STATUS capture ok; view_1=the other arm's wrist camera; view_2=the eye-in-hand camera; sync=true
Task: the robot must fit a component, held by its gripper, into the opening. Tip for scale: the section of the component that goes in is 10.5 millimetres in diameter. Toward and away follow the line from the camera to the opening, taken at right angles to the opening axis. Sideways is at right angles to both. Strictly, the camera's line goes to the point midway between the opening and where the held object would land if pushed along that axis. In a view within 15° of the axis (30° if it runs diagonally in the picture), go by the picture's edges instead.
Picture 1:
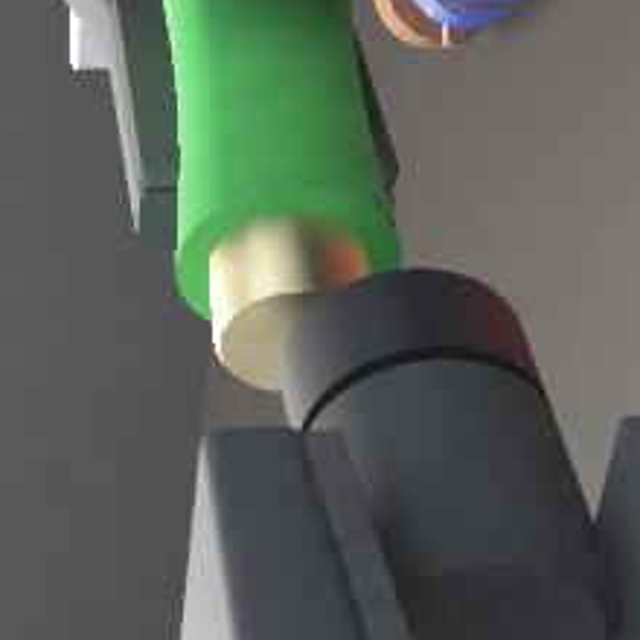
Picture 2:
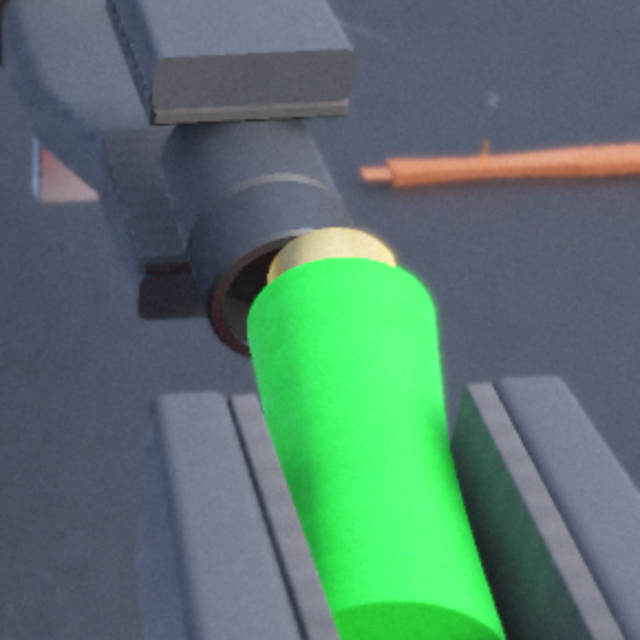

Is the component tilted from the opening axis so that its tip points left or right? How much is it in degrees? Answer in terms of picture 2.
9.4 degrees right
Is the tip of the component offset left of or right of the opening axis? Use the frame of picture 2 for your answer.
Right
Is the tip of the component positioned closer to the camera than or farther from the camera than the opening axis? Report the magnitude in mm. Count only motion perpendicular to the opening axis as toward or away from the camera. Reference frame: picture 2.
4.5 mm closer
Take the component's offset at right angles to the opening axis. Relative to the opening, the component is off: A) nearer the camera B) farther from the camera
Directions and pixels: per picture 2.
A
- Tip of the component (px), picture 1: (297, 343)
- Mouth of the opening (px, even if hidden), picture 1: (400, 358)
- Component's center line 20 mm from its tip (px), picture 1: (272, 130)
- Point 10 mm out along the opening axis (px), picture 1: (371, 261)
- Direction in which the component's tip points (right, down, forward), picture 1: [-0.08, 0.71, -0.70]
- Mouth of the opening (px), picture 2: (292, 300)
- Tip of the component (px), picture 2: (331, 273)
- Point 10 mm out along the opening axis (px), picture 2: (322, 374)
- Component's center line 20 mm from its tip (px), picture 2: (357, 443)
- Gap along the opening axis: 3.6 mm
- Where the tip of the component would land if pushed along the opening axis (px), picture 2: (319, 248)
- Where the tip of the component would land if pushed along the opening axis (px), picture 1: (305, 379)
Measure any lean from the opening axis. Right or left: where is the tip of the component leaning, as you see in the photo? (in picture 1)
left
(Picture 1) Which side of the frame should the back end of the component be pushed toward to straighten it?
Left
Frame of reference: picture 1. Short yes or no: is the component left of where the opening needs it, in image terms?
Yes
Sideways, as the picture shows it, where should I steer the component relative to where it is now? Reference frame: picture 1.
Further right
